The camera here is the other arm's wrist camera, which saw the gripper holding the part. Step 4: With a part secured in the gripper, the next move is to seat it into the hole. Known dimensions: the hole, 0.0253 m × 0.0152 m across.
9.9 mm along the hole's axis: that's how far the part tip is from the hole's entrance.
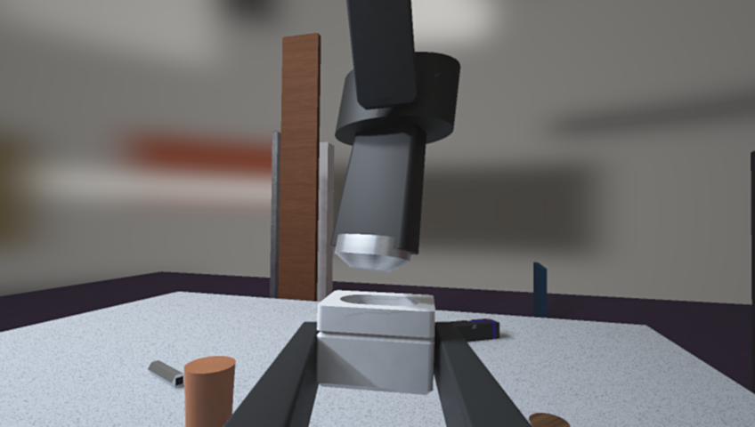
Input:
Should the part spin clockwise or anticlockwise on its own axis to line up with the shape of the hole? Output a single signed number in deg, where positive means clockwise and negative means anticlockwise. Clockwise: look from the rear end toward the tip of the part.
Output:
-26.6

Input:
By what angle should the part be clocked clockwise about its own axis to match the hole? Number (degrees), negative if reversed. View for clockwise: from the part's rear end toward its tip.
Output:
-26.6

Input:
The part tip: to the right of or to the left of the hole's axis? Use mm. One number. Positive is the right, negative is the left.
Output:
-3.3

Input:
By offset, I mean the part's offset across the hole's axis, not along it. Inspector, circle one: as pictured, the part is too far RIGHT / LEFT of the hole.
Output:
Left

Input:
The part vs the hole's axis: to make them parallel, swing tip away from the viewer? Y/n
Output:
yes

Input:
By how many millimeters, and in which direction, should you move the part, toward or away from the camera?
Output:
4.4 mm away from the camera

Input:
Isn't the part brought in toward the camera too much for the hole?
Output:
Yes

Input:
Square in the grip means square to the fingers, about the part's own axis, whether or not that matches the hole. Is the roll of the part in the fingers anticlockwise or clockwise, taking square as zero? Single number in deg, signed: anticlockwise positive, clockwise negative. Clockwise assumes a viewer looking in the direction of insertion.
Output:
-27.9

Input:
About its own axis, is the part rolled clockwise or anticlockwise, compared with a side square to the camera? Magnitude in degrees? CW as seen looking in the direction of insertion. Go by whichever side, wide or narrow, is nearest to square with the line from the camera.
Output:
34.4° clockwise

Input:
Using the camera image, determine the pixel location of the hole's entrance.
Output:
(379, 299)

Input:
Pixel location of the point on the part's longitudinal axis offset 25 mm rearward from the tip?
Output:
(381, 191)

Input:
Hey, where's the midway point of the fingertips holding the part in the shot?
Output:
(392, 118)

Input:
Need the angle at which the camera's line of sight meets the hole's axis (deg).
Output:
78.3

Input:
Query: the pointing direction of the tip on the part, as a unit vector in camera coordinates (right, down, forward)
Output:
[-0.14, 0.97, -0.22]

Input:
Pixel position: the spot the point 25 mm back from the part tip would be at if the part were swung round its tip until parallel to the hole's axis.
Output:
(371, 187)

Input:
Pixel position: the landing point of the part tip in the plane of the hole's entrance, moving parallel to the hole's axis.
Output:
(368, 302)

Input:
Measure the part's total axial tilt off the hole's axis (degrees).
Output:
13.6
